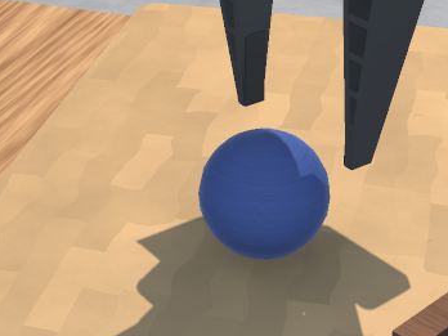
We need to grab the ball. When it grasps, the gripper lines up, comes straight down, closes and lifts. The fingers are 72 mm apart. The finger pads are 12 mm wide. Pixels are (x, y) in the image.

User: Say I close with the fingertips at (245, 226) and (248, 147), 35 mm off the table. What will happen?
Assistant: It's held firmly, and lifts cleanly.
